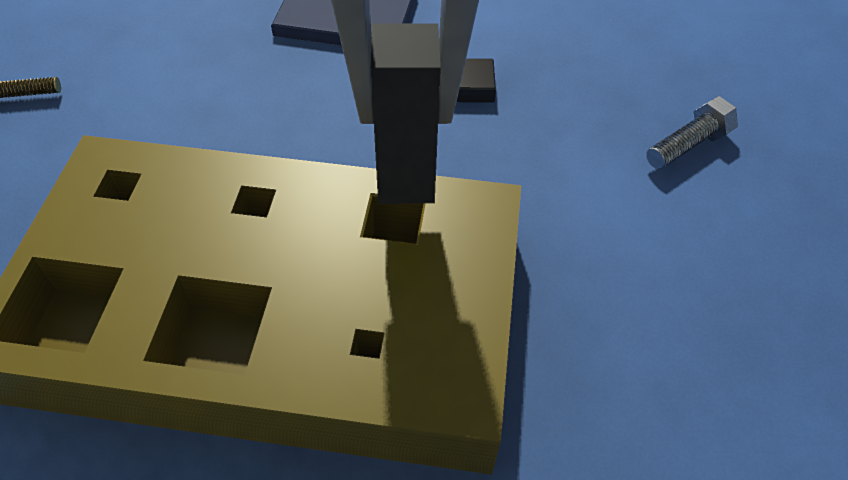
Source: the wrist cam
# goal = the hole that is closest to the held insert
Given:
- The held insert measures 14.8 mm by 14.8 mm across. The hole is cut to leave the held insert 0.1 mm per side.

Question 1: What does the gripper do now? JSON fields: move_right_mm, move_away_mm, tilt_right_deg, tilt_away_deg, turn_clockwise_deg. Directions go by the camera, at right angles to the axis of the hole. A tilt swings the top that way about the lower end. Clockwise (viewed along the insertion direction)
{"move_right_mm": -3.6, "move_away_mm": -0.7, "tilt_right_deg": 0, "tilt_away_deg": 0, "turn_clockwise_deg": 9}
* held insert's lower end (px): (406, 182)
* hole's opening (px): (393, 217)
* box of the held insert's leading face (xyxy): [378, 161, 434, 203]
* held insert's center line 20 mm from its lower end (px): (406, 128)
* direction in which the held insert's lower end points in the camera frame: [-0.02, 0.60, 0.80]
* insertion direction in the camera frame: [-0.02, 0.60, 0.80]
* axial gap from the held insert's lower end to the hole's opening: 1.4 cm
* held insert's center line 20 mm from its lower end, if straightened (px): (406, 128)
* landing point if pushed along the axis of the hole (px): (406, 215)
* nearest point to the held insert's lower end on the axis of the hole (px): (392, 184)
